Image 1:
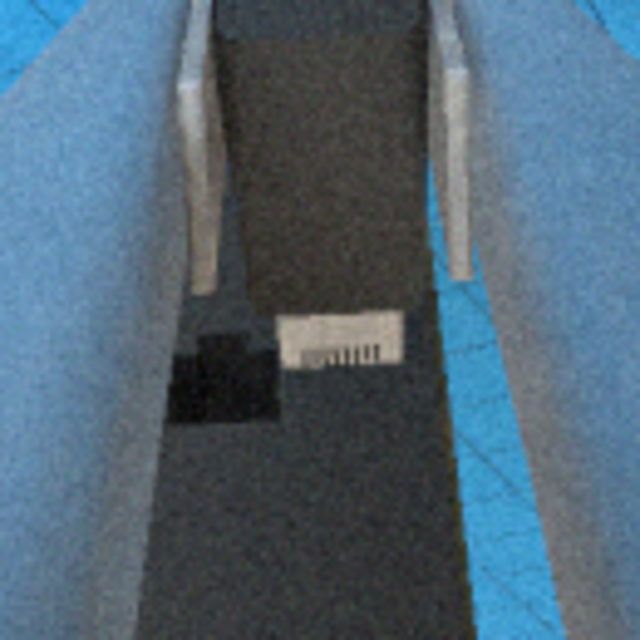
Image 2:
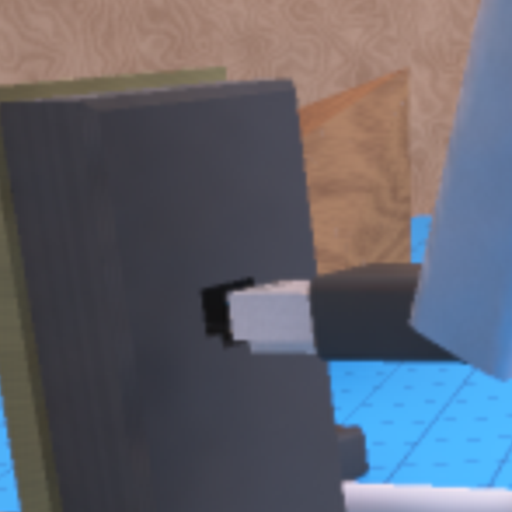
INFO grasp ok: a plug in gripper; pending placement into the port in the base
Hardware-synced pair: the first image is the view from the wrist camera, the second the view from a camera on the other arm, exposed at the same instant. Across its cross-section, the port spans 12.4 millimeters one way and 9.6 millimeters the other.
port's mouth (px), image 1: [221, 387]
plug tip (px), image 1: [340, 331]
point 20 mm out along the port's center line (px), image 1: [206, 297]
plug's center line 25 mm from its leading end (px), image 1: [331, 198]
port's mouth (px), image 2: [230, 307]
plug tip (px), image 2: [255, 310]
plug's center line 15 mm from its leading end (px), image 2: [343, 311]
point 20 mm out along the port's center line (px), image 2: [339, 308]
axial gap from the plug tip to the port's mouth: 15.2 mm
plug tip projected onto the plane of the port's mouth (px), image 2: [170, 309]
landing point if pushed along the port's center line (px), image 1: [343, 399]
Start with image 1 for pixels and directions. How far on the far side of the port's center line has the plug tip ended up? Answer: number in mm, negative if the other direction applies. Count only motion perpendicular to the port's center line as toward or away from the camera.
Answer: -2.9
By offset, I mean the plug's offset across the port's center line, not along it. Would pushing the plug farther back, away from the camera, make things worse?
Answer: No
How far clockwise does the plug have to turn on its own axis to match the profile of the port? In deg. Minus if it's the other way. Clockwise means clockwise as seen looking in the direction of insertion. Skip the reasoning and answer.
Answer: -1
